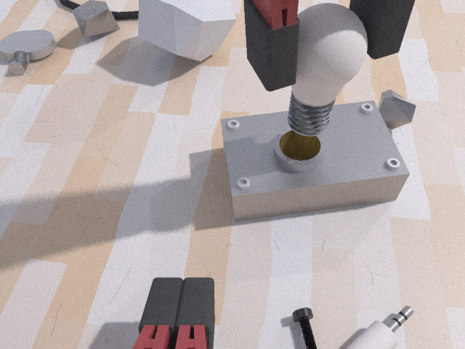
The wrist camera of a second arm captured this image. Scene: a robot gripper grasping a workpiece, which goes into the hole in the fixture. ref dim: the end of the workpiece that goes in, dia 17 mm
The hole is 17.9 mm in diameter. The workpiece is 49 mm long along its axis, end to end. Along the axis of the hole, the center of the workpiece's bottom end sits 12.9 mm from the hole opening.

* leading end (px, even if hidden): (307, 122)
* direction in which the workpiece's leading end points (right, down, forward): [0.00, 0.61, 0.80]
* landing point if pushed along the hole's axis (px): (304, 143)
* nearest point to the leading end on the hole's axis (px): (302, 123)
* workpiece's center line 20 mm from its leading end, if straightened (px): (313, 84)

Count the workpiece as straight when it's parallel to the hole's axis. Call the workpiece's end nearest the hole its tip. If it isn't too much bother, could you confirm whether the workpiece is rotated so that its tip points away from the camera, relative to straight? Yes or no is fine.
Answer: No

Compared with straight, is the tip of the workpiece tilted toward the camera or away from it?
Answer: The tip is tilted 1.5° toward the camera.
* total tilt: 3.1°
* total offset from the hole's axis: 2.1 mm
